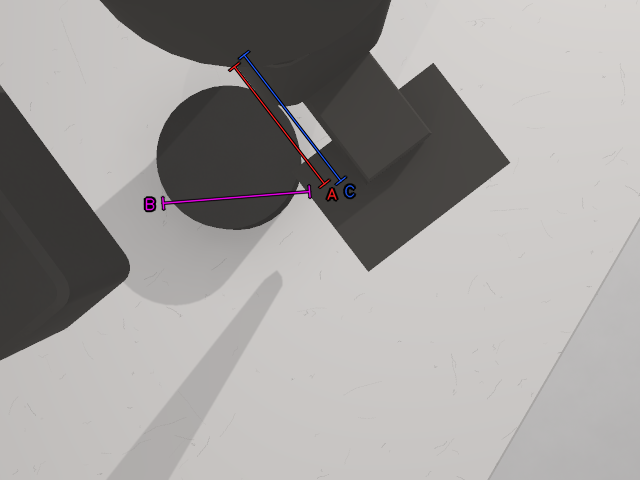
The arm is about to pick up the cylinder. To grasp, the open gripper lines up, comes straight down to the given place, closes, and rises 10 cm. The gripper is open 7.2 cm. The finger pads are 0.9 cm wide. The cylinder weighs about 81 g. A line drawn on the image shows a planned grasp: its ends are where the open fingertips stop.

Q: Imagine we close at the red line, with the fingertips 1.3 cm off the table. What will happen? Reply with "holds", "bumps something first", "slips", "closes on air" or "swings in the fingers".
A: slips
